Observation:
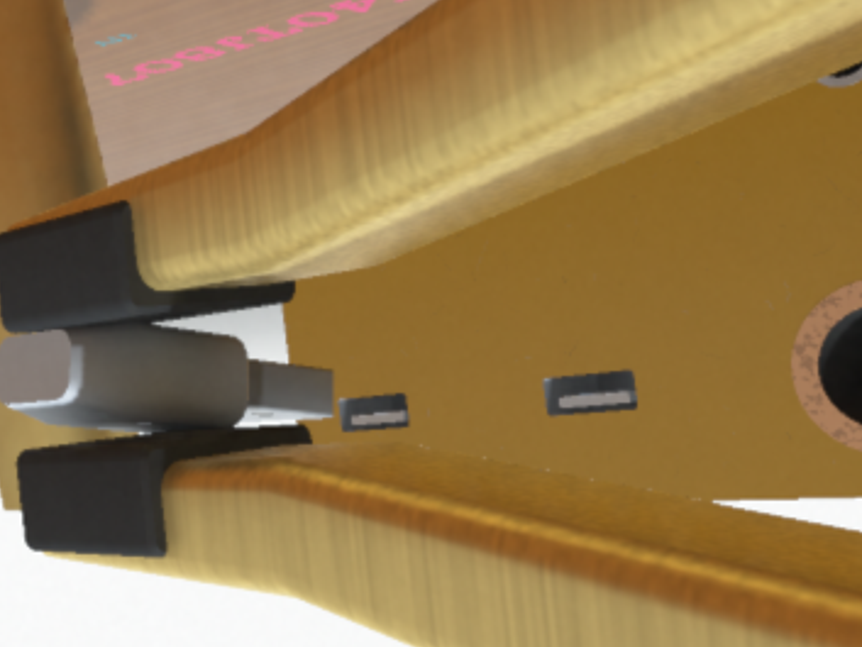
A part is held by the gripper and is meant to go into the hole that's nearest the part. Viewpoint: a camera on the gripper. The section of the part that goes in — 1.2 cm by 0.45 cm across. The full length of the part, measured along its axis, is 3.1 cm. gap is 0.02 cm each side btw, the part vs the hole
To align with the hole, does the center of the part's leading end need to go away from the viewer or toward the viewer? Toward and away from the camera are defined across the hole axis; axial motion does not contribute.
away
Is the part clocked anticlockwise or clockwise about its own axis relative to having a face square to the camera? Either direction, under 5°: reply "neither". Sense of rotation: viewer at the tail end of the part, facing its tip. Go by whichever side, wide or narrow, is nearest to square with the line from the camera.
anticlockwise
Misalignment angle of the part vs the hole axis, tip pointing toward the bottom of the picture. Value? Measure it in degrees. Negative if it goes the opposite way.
9.5
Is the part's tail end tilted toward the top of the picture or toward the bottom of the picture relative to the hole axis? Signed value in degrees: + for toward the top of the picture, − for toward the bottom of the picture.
9.5
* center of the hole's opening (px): (589, 393)
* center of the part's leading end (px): (286, 397)
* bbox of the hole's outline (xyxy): [542, 369, 638, 416]
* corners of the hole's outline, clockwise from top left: (542, 378), (633, 369), (638, 409), (547, 416)
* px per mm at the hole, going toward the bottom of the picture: 7.9
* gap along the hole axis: 66.1 mm
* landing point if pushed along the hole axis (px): (670, 350)
